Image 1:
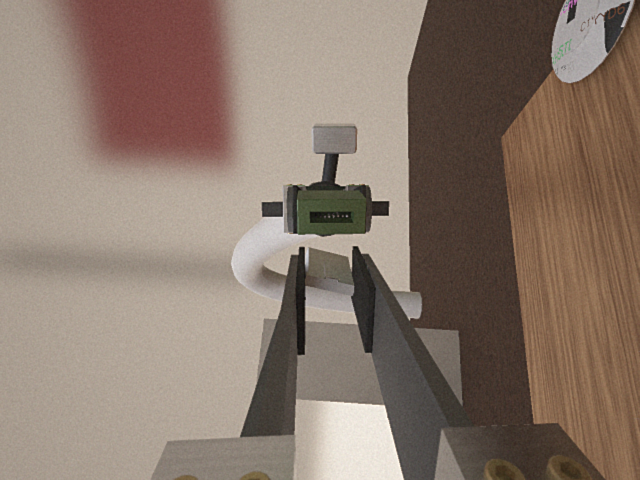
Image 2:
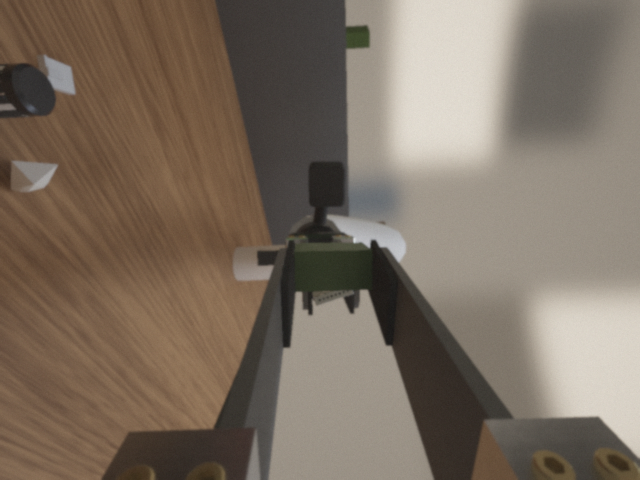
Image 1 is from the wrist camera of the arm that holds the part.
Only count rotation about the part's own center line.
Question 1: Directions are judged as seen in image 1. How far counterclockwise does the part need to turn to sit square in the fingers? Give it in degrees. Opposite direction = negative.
+16

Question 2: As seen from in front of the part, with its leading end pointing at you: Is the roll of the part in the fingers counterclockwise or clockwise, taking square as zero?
counterclockwise

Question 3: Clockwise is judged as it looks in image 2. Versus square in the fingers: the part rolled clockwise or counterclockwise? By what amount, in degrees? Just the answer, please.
counterclockwise, 16°
